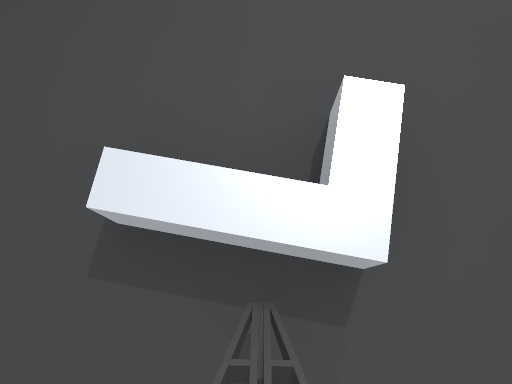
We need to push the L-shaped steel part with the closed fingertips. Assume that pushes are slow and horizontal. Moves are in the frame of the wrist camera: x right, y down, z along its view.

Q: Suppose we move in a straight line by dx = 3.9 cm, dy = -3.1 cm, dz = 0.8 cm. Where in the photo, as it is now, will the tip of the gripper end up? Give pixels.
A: (368, 216)

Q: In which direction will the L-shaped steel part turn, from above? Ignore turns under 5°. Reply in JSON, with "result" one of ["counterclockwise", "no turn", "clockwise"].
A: {"result": "counterclockwise"}

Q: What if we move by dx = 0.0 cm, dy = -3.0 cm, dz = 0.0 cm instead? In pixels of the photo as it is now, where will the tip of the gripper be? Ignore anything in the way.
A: (261, 220)

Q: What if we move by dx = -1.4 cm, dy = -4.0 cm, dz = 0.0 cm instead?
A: (221, 192)

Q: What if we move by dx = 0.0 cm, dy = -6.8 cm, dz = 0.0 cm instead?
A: (261, 109)
